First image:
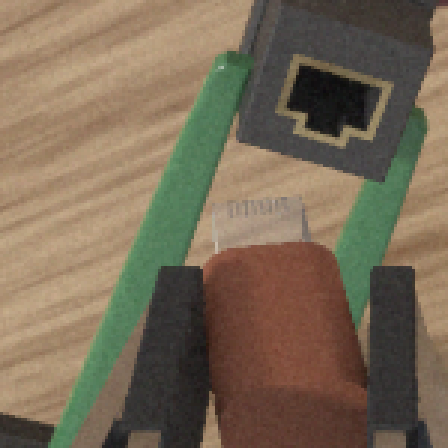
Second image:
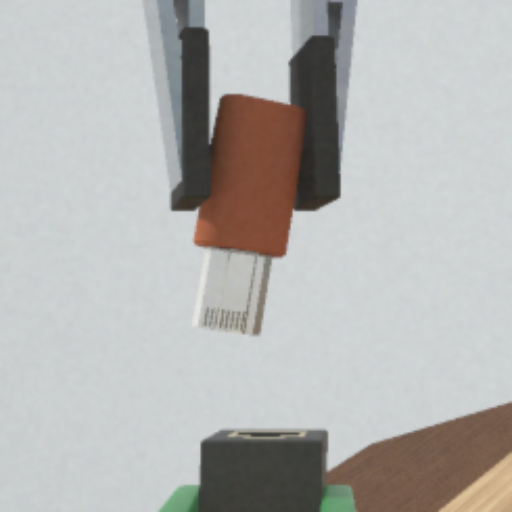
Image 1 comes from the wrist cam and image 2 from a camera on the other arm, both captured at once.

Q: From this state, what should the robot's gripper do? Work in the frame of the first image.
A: Swing the held plug's rear end 7 degrees to the left and 2 degrees nearer to the camera, pivoting on its tip. Roll it 19 degrees clockwise, as seen from its rear end. Shift the held plug 10 mm to the right and 9 mm nearer to the camera. Then push it straight in.
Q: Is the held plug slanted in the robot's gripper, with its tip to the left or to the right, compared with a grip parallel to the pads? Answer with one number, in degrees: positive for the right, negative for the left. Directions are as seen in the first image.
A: -10
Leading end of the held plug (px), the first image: (257, 220)
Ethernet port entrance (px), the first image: (334, 98)
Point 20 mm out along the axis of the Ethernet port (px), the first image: (337, 164)
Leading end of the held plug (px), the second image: (225, 331)
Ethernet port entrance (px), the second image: (268, 434)
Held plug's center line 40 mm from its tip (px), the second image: (260, 124)
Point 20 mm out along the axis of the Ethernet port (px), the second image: (271, 328)
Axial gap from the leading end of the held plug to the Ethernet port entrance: 19 mm
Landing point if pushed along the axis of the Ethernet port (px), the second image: (221, 440)
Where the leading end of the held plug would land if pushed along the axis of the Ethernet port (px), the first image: (260, 154)
